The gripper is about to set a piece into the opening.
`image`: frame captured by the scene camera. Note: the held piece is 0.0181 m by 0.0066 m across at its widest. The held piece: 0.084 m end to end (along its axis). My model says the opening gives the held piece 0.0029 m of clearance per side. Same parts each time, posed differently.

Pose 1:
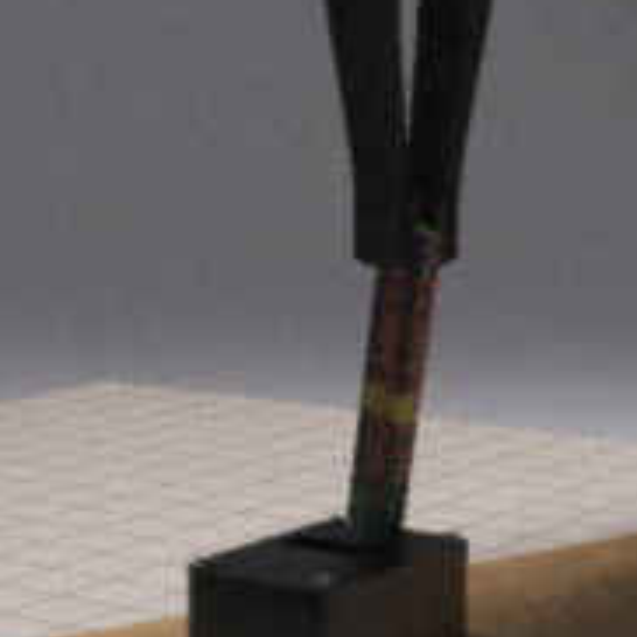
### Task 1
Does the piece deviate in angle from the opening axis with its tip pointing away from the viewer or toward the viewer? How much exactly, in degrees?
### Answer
away, 5°
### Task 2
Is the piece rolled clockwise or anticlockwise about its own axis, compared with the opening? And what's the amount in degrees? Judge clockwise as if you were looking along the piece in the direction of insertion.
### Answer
clockwise, 20°
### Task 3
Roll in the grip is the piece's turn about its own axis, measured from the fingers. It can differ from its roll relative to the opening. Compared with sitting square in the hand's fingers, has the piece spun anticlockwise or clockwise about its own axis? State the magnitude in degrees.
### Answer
0°
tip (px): (373, 527)
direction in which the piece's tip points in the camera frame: [-0.11, 0.94, 0.32]

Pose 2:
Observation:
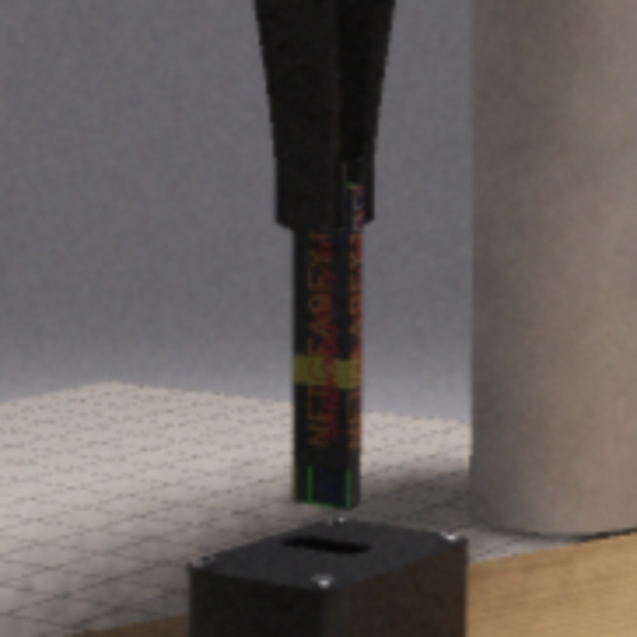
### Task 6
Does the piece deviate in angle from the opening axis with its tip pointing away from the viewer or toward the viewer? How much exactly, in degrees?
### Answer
0°
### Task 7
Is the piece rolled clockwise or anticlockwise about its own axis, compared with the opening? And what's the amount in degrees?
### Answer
0°
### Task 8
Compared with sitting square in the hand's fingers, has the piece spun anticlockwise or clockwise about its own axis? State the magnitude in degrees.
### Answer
0°
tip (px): (326, 504)
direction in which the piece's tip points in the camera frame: [0.00, 0.97, 0.22]

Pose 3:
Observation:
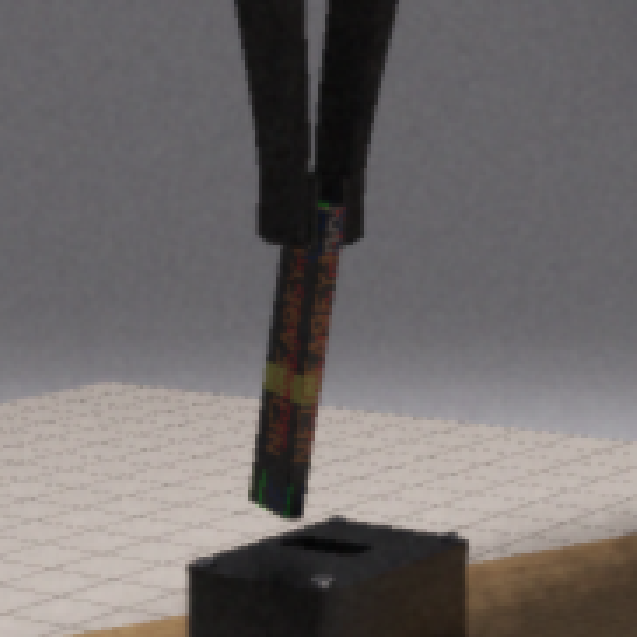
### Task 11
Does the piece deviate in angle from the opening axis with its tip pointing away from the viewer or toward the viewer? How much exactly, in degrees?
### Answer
away, 3°
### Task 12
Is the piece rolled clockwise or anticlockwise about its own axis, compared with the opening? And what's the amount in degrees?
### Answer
clockwise, 20°
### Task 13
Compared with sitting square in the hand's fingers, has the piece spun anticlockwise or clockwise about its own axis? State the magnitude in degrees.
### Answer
0°
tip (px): (275, 510)
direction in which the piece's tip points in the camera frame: [-0.13, 0.95, 0.28]

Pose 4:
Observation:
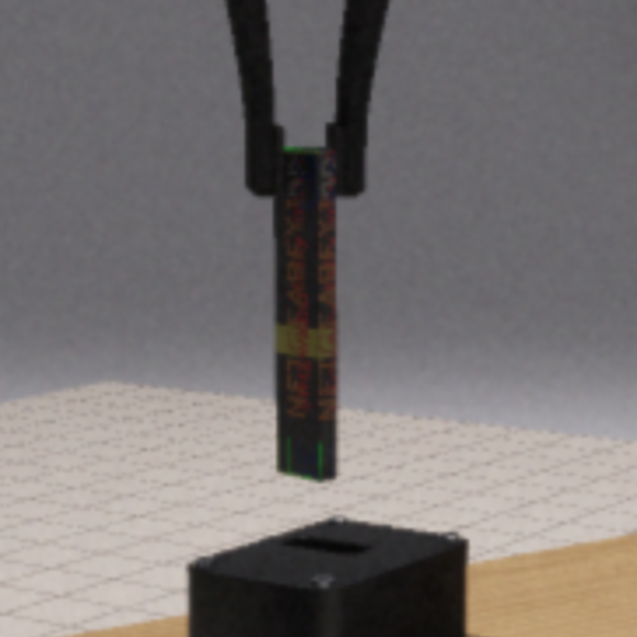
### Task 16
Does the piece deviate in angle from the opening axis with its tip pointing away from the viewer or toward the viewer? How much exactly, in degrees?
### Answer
toward, 1°
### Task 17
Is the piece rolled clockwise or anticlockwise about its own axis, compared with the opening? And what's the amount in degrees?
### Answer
clockwise, 17°
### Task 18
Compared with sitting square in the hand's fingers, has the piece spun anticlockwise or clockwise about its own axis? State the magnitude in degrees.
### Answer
anticlockwise, 29°
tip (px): (306, 477)
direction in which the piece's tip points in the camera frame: [0.01, 0.98, 0.21]

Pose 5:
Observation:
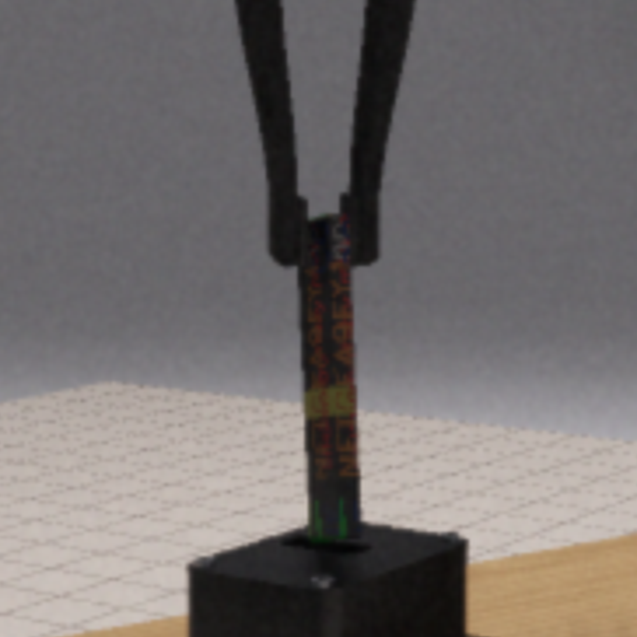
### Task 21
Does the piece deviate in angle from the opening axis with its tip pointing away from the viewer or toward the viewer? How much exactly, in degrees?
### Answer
toward, 13°
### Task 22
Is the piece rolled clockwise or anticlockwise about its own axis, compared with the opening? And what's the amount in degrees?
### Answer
clockwise, 27°
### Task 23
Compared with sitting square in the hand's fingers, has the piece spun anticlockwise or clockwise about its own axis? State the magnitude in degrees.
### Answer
anticlockwise, 19°
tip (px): (335, 539)
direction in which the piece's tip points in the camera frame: [0.04, 1.00, 0.00]

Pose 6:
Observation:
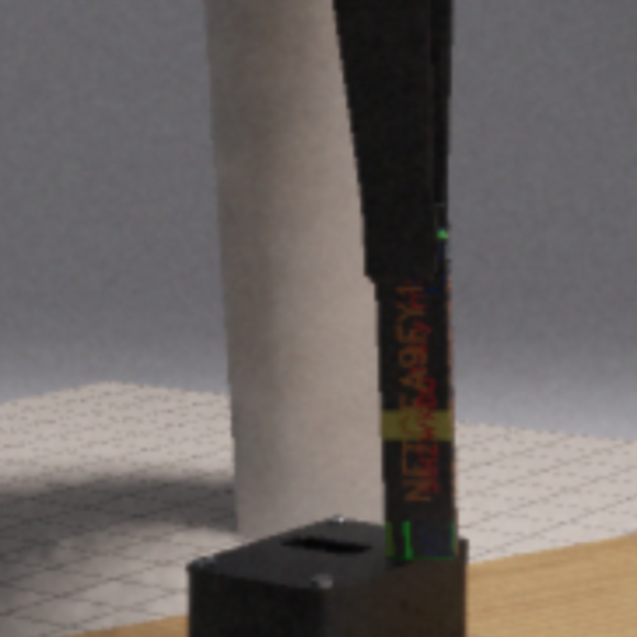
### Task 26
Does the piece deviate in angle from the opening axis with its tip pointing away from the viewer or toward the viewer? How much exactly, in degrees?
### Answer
away, 4°
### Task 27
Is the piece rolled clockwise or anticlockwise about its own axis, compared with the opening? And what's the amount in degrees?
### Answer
anticlockwise, 21°
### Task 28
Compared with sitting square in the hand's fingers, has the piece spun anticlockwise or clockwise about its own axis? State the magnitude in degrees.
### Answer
0°
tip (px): (422, 557)
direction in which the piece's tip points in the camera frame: [0.05, 0.96, 0.29]

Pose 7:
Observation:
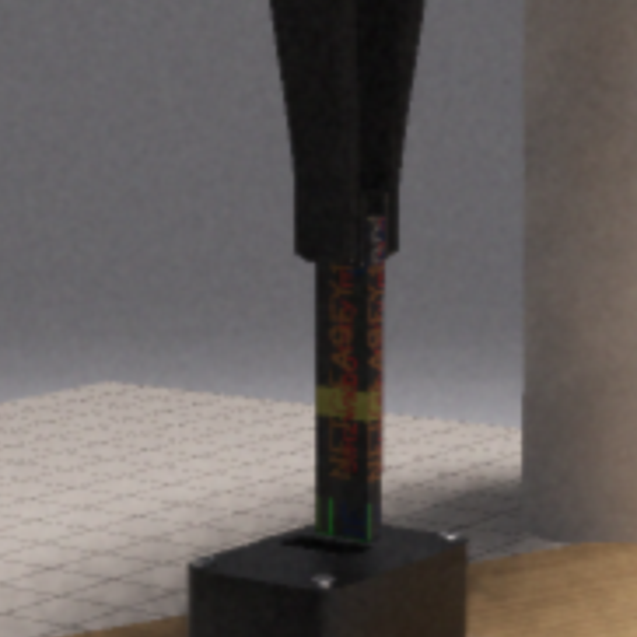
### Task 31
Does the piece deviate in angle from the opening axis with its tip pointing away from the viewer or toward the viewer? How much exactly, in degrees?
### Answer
0°
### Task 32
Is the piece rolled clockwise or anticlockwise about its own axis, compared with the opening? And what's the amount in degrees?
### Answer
clockwise, 6°
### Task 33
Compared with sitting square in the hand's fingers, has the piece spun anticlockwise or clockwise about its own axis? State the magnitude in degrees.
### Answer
clockwise, 4°
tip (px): (347, 536)
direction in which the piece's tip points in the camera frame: [0.00, 0.97, 0.22]

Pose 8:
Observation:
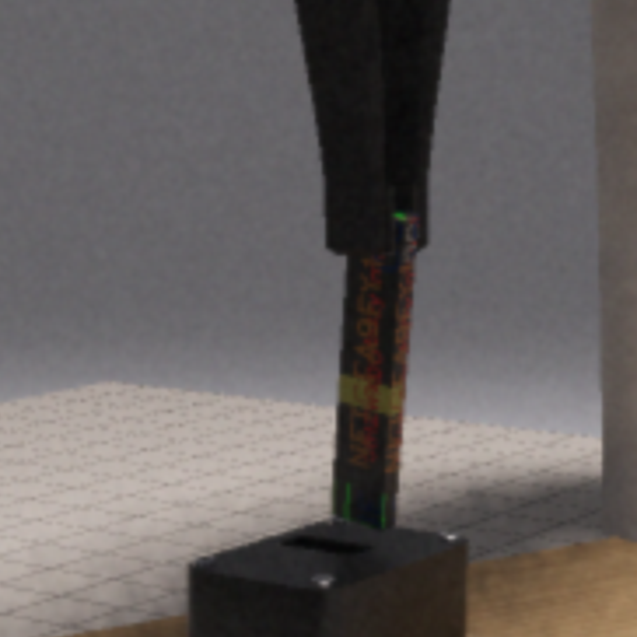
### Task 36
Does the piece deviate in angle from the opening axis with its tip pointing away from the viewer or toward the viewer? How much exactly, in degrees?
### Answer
away, 6°
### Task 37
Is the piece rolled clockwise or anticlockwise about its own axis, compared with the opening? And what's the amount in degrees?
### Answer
clockwise, 6°
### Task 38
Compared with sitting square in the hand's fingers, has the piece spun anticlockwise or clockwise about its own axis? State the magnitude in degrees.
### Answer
0°
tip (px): (362, 521)
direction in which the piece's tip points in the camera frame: [-0.05, 0.94, 0.33]
